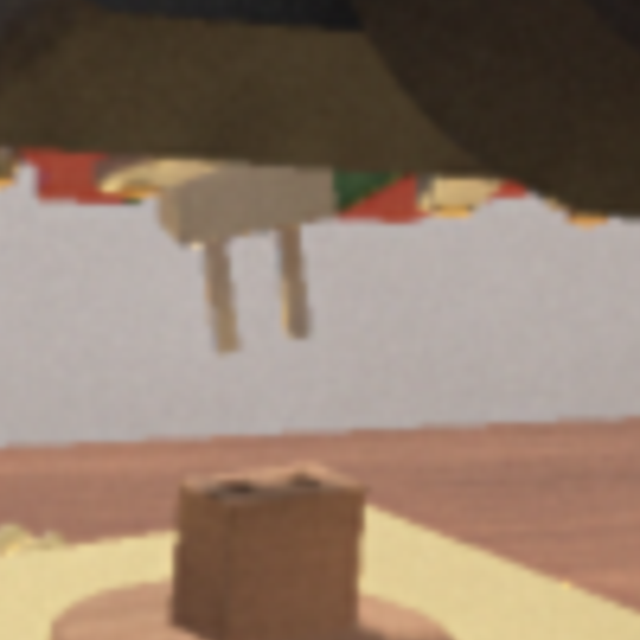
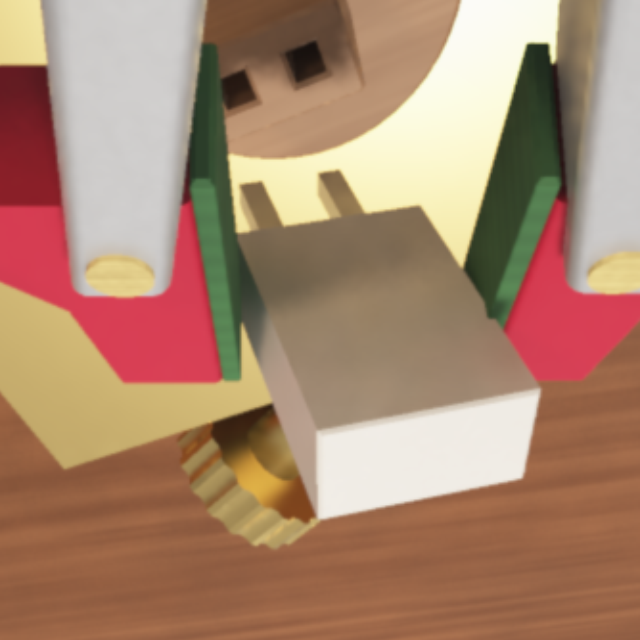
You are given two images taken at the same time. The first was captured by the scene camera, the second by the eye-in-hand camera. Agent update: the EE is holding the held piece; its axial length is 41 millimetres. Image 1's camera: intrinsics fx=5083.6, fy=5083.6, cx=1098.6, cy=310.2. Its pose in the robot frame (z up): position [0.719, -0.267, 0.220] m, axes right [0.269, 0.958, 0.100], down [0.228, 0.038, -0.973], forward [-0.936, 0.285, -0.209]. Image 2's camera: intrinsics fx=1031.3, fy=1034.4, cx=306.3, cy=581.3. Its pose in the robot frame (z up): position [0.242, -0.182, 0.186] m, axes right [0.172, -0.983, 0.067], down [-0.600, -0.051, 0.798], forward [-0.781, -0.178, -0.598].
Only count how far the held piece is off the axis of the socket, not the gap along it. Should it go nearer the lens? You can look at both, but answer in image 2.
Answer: Yes

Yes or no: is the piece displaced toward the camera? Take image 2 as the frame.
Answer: No

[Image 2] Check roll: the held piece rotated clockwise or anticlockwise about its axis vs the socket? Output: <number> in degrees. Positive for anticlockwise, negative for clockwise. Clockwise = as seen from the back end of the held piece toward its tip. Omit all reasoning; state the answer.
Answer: -20

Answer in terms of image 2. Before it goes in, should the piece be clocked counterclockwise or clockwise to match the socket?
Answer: counterclockwise

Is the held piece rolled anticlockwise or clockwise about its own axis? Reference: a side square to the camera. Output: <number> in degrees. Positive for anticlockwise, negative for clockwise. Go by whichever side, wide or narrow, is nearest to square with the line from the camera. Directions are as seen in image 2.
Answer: -24

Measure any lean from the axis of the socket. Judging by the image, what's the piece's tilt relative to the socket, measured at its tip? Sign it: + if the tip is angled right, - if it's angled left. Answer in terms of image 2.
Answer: -12°

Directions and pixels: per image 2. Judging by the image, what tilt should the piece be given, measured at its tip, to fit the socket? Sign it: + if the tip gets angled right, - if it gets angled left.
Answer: 12°

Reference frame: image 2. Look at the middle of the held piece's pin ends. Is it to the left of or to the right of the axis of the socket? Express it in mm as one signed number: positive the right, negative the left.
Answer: 1

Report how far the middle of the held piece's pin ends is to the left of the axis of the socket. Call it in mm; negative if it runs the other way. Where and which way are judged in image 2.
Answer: -1

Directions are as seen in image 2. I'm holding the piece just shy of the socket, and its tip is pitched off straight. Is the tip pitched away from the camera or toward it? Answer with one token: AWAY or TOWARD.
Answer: AWAY

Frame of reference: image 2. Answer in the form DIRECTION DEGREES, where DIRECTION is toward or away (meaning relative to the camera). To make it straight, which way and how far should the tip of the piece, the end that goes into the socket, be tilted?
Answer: toward 3
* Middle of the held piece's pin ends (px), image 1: [262, 342]
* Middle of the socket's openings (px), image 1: [273, 481]
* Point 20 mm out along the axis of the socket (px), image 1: [285, 300]
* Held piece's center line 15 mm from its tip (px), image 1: [246, 211]
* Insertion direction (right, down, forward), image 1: [-0.10, 0.97, 0.21]
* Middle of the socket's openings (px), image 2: [270, 78]
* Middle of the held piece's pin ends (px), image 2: [290, 187]
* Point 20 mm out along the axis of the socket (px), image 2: [280, 186]
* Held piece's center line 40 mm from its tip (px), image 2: [423, 449]
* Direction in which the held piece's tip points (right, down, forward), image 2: [-0.26, -0.73, 0.63]
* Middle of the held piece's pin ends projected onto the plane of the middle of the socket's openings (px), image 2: [282, 111]
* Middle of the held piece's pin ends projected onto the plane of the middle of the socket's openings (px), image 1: [253, 472]

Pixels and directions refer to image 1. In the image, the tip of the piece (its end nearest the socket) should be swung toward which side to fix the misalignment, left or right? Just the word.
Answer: left

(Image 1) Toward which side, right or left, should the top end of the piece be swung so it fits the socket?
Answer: right
